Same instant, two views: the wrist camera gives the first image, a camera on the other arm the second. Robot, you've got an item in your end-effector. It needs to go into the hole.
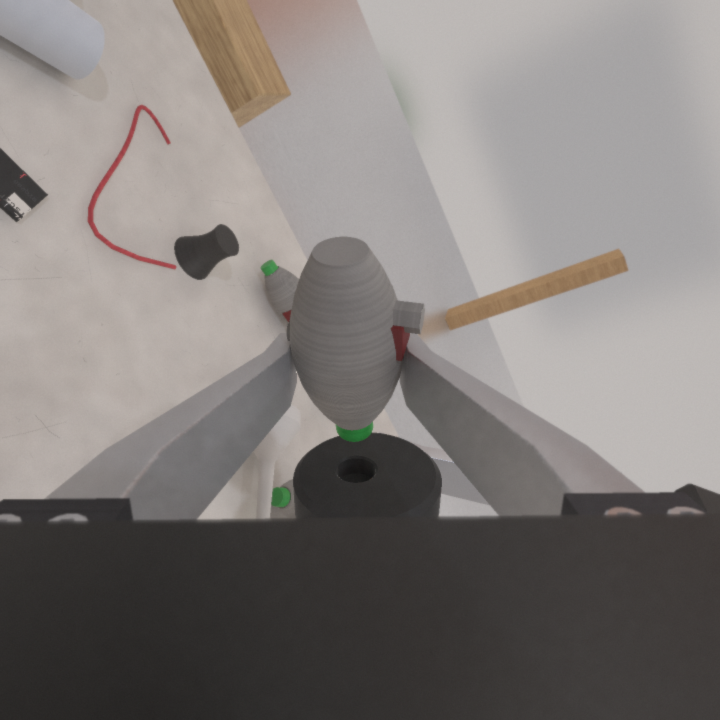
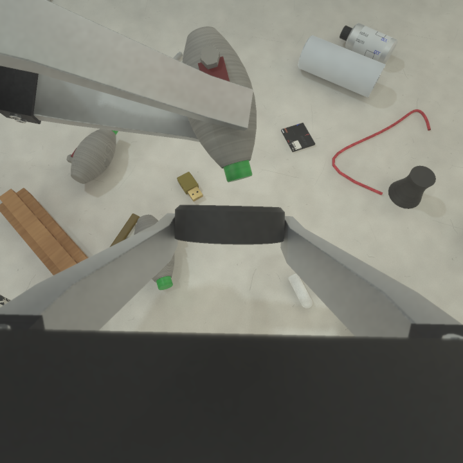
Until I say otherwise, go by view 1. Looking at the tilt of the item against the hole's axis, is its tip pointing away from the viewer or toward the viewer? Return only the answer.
Away
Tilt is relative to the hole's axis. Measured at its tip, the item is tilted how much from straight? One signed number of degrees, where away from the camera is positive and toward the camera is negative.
+16.4°
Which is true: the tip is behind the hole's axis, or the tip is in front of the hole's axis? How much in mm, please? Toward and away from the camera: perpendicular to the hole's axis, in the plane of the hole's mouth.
Behind, 5 mm
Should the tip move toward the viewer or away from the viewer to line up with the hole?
Toward
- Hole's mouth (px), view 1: (356, 468)
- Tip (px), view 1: (354, 427)
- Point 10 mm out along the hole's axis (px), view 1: (356, 445)
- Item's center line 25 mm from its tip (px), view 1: (350, 377)
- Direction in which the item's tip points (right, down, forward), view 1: [0.05, 0.74, 0.67]
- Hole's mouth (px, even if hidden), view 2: (229, 206)
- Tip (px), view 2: (240, 178)
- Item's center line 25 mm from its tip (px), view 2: (227, 130)
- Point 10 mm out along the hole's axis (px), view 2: (230, 186)
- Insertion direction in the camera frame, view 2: [-0.02, 1.00, 0.07]
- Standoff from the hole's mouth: 14 mm
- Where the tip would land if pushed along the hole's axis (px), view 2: (239, 206)
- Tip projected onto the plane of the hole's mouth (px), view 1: (354, 459)
